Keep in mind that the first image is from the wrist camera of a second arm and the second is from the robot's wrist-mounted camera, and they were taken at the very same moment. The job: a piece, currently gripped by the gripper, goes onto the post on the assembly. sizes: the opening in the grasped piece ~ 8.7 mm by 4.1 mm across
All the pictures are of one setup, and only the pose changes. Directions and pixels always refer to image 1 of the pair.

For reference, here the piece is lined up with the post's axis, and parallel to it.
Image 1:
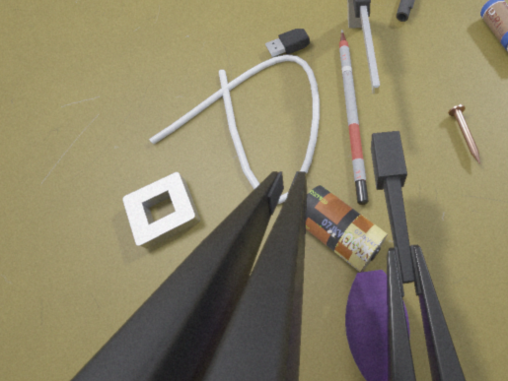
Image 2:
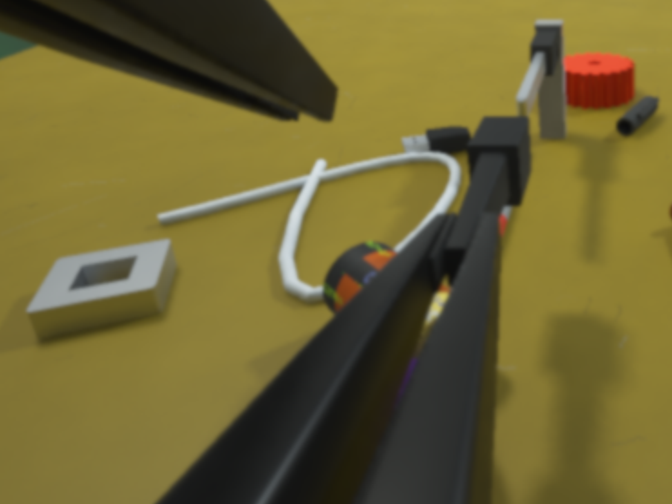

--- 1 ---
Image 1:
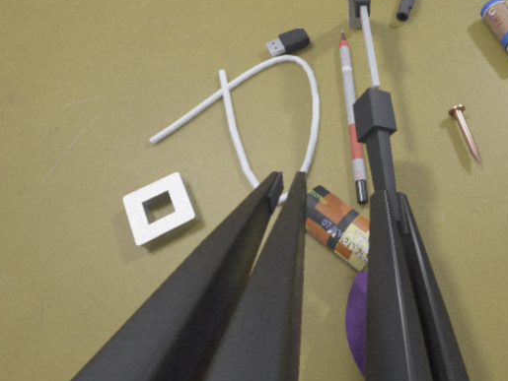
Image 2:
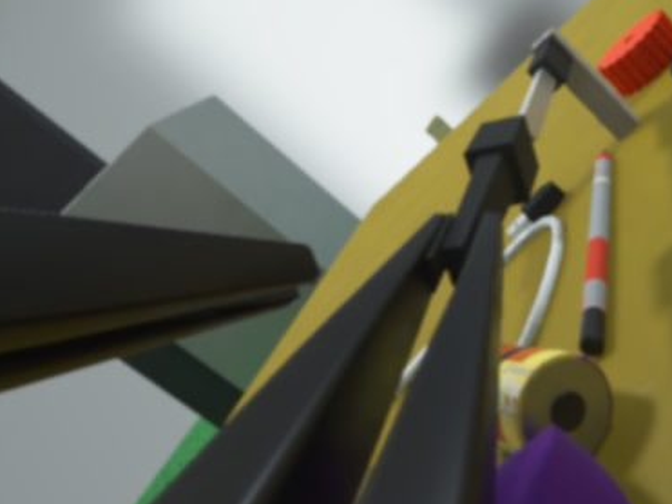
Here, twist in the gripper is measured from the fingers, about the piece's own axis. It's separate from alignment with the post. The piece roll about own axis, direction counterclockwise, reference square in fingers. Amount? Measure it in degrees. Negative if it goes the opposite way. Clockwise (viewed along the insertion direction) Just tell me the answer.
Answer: 12.6
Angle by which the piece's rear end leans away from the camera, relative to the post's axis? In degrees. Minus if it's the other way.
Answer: -0.6
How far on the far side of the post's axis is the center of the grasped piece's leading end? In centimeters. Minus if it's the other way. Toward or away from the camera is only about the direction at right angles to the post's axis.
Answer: -0.21
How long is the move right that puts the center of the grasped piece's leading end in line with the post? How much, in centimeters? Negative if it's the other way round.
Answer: 0.38
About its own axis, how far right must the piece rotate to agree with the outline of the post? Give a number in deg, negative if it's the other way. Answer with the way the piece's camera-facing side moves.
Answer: -29.4

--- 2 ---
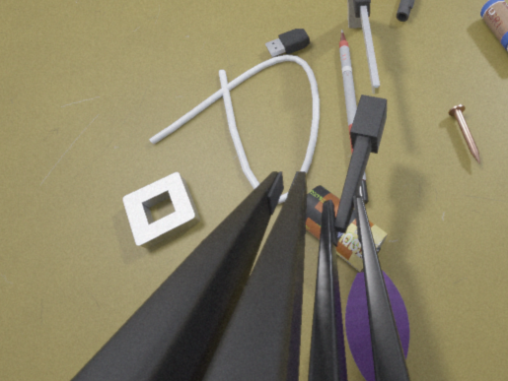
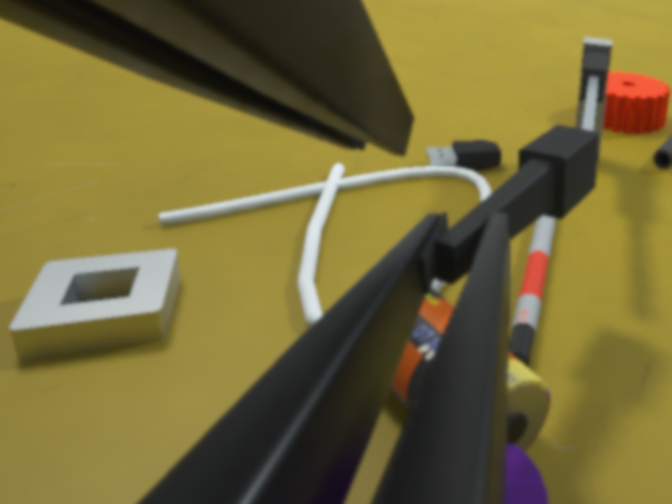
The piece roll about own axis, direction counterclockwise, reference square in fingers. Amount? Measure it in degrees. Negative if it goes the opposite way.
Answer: -3.6
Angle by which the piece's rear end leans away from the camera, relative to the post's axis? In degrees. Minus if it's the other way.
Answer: -3.3
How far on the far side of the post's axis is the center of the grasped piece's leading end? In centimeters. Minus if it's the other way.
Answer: -0.09
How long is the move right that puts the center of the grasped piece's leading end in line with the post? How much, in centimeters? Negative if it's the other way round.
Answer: 0.26
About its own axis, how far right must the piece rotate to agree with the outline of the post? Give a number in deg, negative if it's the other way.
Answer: 3.6

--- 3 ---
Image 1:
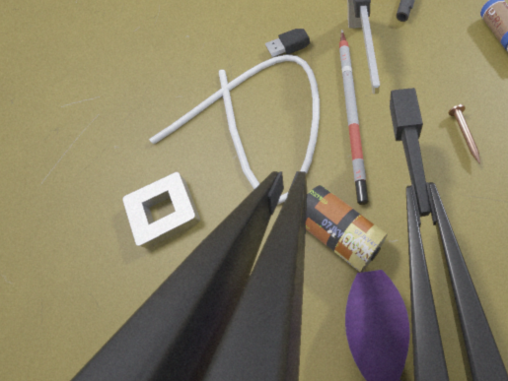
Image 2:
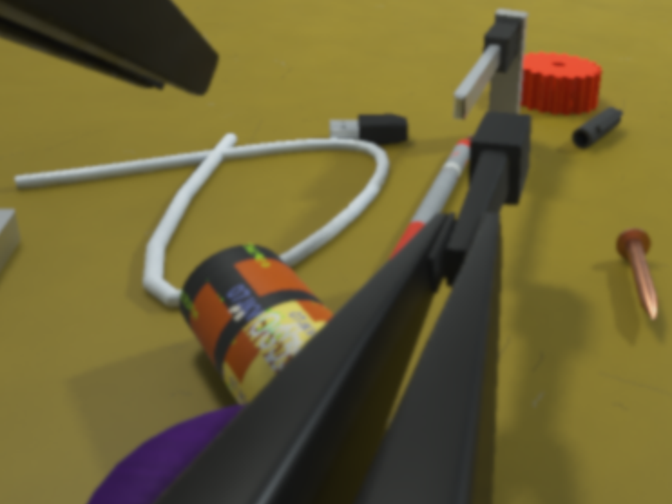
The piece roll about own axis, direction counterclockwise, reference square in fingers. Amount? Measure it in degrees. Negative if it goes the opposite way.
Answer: -5.4
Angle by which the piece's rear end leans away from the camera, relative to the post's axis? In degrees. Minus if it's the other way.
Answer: 1.5
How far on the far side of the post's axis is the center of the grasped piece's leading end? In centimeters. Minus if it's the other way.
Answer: 1.17
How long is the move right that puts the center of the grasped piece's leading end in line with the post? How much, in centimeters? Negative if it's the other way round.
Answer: -1.43
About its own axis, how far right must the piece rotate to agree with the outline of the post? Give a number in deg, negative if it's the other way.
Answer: 2.2
